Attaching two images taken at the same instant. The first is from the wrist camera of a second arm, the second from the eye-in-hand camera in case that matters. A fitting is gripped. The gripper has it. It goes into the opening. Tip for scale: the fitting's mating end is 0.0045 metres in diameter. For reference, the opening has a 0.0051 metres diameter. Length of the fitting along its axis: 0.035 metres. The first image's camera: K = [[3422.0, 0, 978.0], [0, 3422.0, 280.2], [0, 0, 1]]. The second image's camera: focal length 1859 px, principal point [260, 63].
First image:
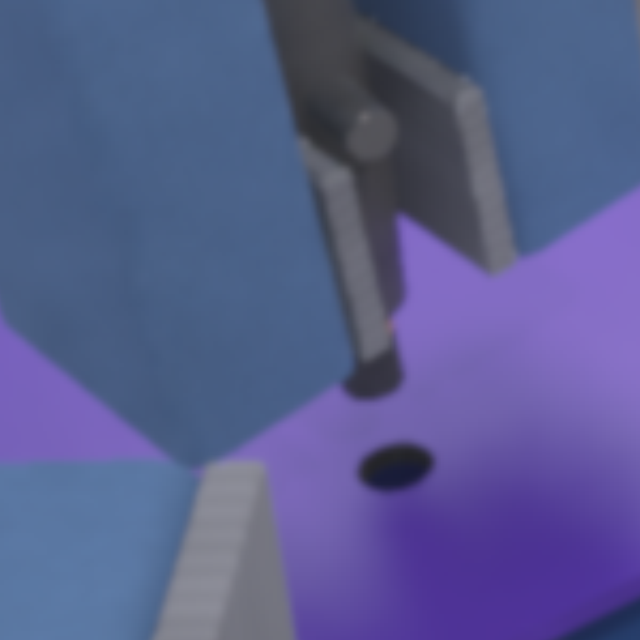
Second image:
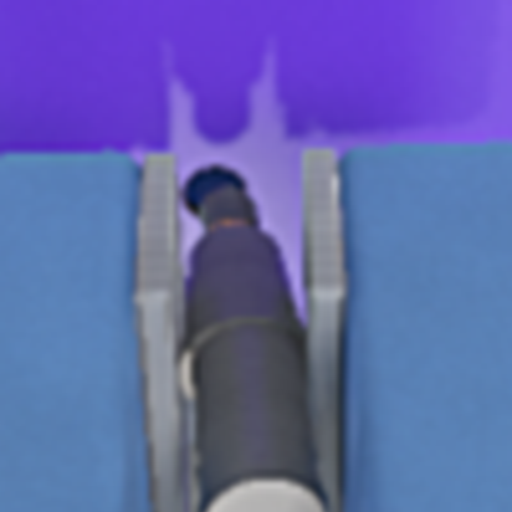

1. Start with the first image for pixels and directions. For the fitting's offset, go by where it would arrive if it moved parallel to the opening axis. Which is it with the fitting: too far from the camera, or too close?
Too far from the camera, 2 mm.
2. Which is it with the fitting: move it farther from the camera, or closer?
Move it closer to the camera, 2 mm.
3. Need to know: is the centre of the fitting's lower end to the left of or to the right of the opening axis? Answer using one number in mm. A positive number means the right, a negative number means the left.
0
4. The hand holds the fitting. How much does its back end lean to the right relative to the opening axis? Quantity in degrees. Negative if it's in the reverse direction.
0
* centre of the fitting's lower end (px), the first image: [373, 382]
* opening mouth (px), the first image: [395, 466]
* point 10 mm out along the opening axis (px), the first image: [371, 354]
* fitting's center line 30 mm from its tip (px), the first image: [293, 16]
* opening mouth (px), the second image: [214, 193]
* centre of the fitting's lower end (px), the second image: [229, 211]
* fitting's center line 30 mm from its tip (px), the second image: [258, 472]
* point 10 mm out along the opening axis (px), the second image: [221, 265]
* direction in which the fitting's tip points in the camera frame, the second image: [-0.08, -0.47, 0.88]
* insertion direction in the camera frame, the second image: [-0.08, -0.47, 0.88]
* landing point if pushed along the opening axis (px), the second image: [224, 170]
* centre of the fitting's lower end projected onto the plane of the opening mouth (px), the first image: [387, 448]
